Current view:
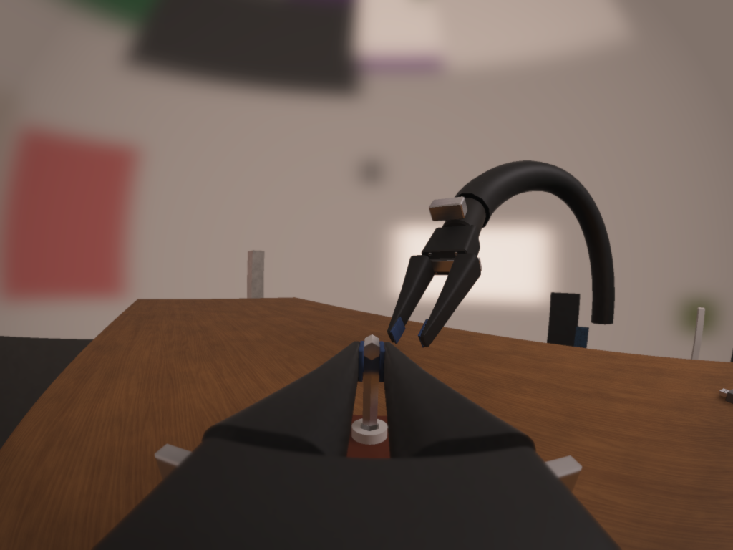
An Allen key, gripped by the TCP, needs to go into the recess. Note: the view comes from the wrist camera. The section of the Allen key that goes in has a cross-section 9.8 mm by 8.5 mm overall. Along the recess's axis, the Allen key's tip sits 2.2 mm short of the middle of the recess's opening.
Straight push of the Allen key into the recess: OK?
Yes. It's lined up and straight, so guide it straight in.
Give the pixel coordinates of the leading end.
(369, 422)
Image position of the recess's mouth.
(369, 426)
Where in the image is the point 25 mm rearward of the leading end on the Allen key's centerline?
(370, 385)
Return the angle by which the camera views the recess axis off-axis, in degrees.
60
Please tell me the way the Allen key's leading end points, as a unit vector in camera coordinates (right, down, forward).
[-0.02, 1.00, 0.00]
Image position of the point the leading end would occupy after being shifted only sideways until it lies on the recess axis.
(369, 422)
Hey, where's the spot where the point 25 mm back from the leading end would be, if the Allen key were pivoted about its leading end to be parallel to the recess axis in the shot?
(371, 385)
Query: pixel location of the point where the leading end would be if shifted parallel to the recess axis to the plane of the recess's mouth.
(369, 426)
